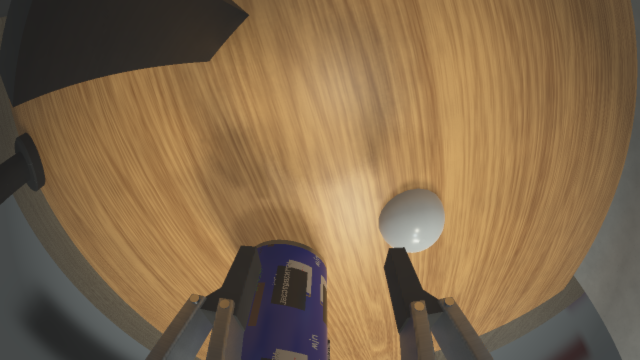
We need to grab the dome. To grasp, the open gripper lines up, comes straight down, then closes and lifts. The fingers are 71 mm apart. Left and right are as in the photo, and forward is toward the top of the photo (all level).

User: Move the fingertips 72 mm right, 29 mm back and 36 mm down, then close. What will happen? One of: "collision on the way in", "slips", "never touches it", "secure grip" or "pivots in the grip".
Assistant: slips

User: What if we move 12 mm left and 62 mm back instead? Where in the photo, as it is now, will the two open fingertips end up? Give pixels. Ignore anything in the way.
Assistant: (259, 309) and (353, 312)

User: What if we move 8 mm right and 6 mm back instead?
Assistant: (275, 265) and (397, 264)

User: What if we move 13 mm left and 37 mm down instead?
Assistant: (253, 216) and (356, 218)

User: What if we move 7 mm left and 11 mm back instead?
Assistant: (250, 268) and (370, 271)
